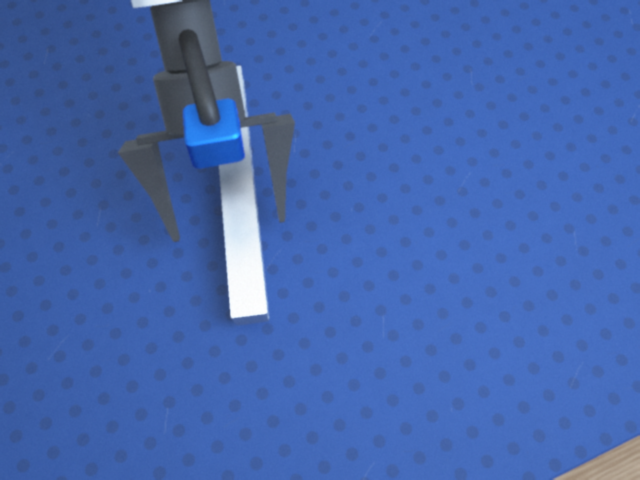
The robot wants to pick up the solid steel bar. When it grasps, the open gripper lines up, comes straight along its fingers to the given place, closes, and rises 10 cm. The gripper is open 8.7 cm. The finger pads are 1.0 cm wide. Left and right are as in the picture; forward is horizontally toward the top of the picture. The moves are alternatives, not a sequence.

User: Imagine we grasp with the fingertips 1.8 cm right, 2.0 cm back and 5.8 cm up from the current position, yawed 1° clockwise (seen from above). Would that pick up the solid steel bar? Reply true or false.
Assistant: false

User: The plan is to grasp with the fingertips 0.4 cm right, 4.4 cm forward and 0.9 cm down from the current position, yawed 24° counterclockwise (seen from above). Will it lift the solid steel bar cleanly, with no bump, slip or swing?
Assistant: No

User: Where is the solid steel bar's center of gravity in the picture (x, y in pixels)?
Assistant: (238, 188)
